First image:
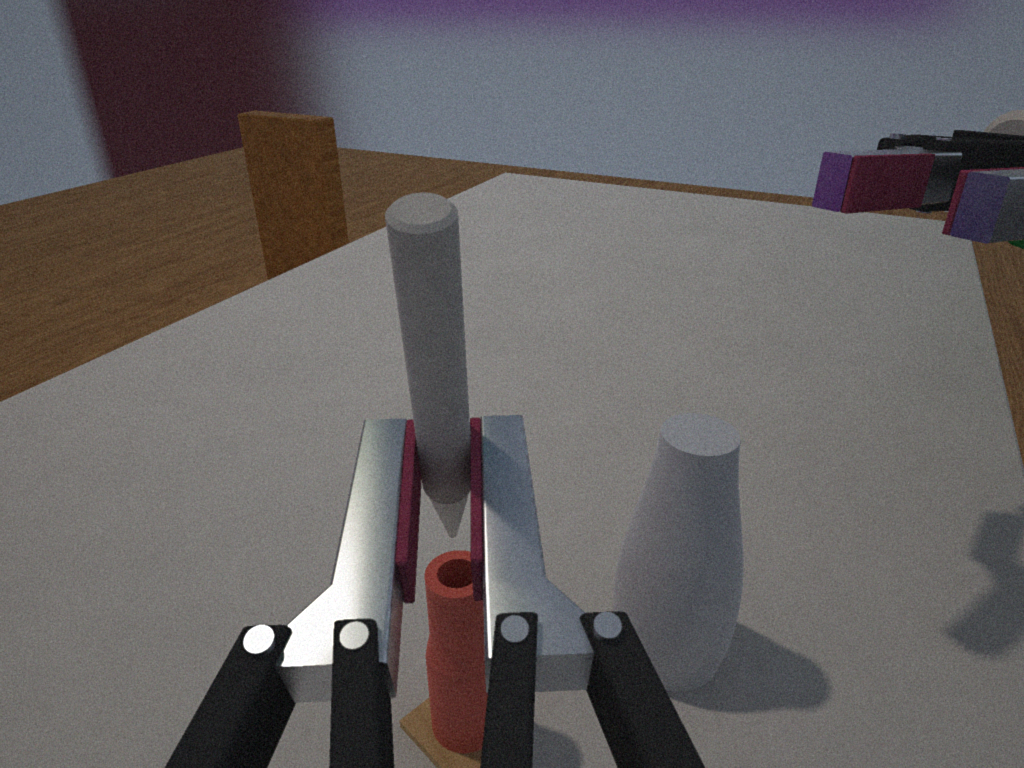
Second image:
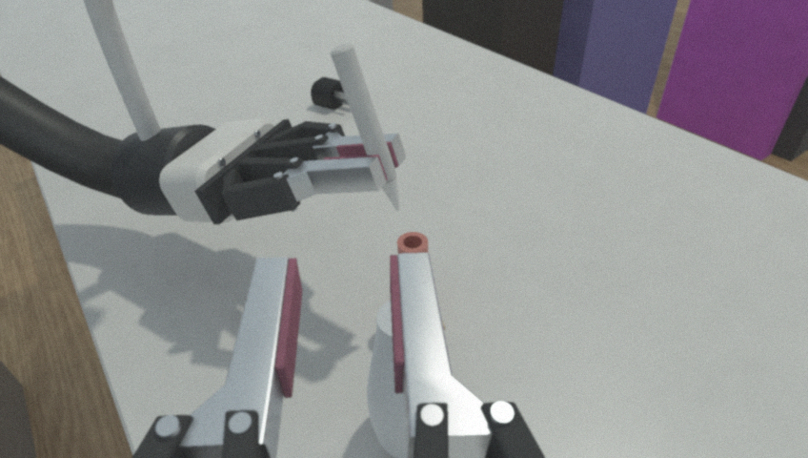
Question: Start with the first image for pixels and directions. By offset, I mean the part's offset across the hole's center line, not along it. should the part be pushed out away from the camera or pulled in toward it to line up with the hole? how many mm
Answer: pushed out away from the camera, 8.0 mm

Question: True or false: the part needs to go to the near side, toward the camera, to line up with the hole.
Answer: False

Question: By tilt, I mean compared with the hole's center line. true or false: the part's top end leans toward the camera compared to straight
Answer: true

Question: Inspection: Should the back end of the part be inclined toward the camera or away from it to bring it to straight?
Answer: The back end should be inclined 16° away from the camera.
